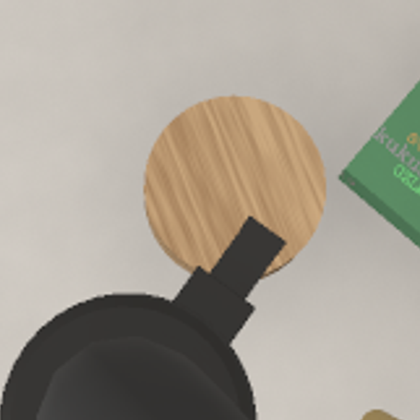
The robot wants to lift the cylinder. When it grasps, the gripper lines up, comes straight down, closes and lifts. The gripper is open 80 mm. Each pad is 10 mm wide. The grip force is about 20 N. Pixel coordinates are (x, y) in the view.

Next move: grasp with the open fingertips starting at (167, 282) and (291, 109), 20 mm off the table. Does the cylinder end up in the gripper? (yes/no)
yes
